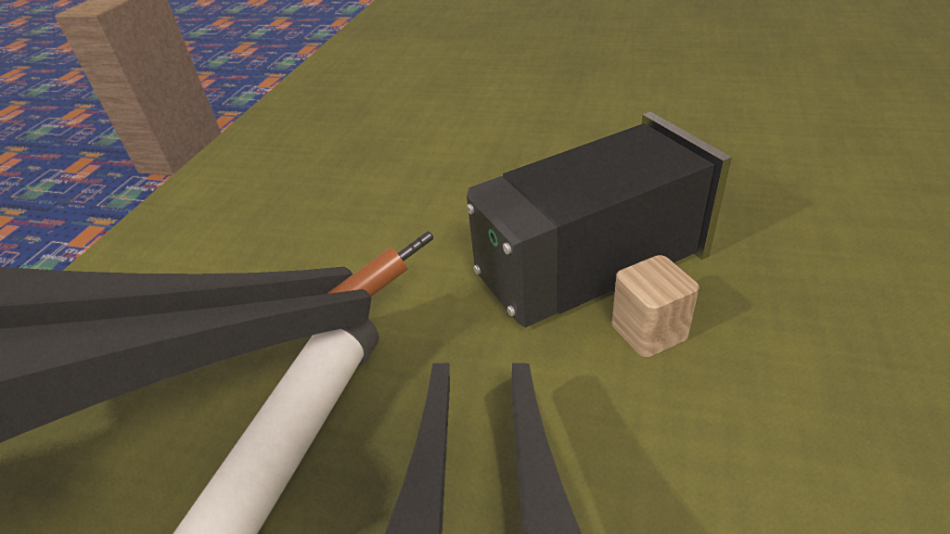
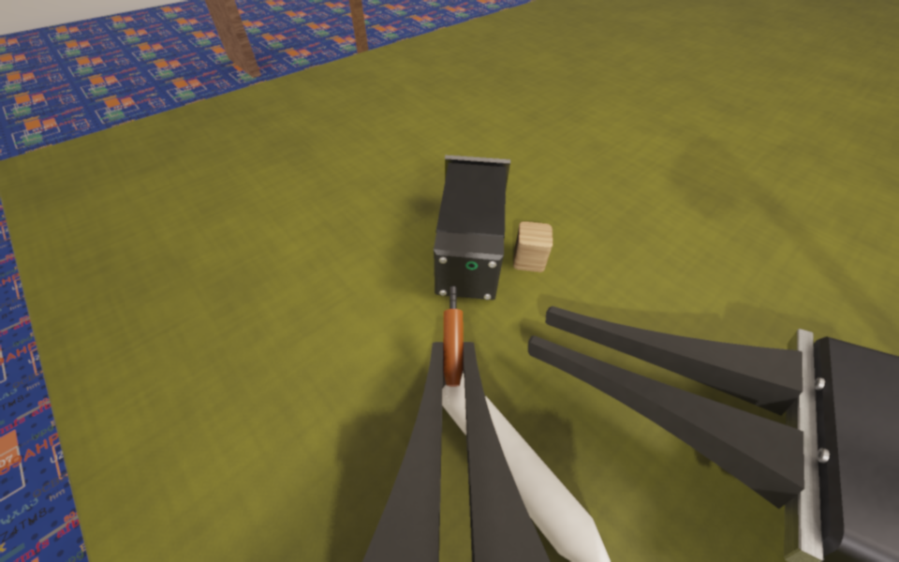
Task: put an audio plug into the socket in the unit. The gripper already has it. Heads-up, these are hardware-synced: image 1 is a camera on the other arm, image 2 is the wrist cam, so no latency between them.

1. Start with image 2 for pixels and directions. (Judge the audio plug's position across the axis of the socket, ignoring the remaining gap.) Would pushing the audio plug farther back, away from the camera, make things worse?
No
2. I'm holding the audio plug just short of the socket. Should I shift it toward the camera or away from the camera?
I should shift it away from the camera.
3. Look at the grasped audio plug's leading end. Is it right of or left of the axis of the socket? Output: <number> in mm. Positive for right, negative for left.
-9
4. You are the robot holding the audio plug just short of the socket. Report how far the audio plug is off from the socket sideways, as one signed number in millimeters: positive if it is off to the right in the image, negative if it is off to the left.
-9 mm
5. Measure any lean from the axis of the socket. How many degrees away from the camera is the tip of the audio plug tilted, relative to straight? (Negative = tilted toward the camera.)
-15.1°
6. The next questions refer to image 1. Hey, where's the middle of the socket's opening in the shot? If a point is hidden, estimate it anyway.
(493, 237)
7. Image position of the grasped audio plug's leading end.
(431, 234)
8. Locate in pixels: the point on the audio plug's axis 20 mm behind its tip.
(385, 268)
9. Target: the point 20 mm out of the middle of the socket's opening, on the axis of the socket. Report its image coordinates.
(442, 257)
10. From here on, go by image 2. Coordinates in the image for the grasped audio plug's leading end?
(452, 286)
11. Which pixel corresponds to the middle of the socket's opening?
(471, 265)
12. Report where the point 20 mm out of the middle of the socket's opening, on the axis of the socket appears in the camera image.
(469, 293)
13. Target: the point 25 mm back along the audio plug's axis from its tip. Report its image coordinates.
(453, 333)
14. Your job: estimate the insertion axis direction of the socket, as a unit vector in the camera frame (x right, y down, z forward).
[0.10, -0.77, 0.63]
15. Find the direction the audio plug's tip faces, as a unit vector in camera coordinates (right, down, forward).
[0.00, -0.91, 0.40]
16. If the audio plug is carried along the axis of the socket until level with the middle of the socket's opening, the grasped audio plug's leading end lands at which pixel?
(456, 259)
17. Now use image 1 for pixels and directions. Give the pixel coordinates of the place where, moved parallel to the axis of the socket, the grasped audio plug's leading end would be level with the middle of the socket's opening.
(480, 215)
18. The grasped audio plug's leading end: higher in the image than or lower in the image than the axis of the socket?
higher
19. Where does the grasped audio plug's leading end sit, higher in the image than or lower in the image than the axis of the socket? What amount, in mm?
9 mm higher
